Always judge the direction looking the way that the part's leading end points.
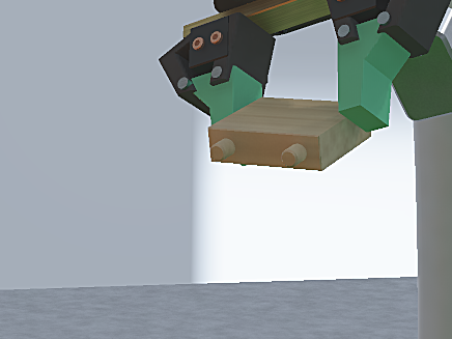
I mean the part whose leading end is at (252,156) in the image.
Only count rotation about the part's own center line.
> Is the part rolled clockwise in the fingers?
no
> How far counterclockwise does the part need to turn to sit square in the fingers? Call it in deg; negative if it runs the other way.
-18
